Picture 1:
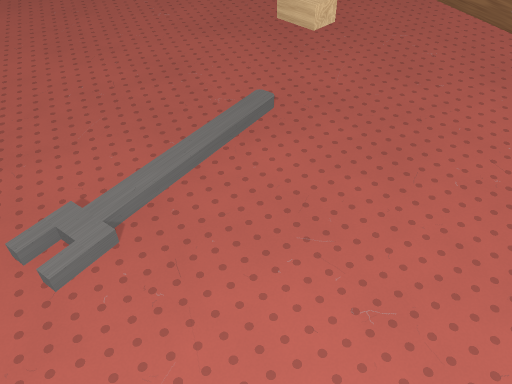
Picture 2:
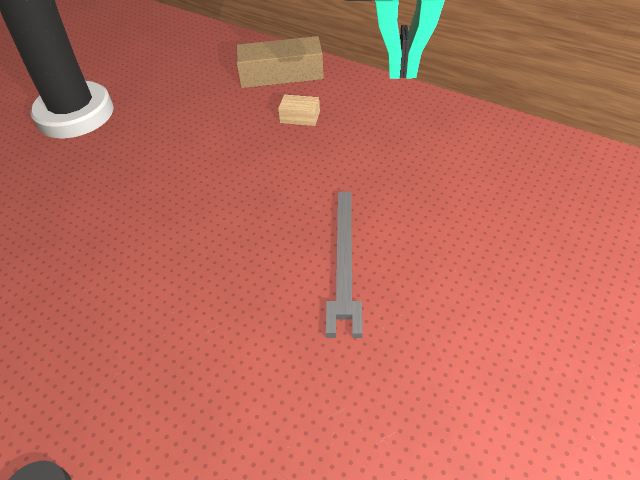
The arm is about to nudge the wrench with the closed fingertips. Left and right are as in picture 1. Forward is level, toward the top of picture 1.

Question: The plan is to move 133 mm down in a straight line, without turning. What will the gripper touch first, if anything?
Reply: Nothing
